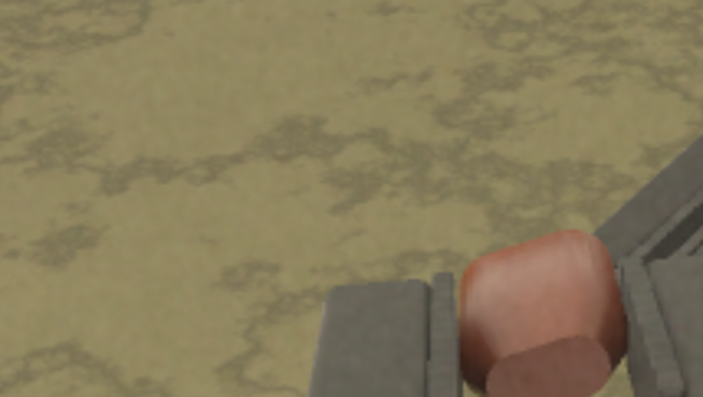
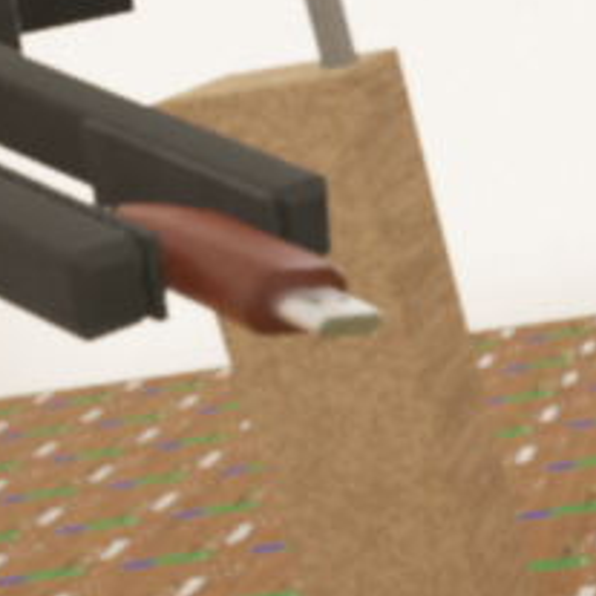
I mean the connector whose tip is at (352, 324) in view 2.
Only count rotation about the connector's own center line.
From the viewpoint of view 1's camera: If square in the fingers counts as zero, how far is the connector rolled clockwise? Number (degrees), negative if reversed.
-14
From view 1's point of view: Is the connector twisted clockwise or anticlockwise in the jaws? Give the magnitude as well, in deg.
Anticlockwise, 14 degrees
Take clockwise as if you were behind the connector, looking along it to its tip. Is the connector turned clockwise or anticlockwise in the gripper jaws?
Anticlockwise
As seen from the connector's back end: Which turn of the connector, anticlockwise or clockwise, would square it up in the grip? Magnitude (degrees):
Clockwise, 14 degrees
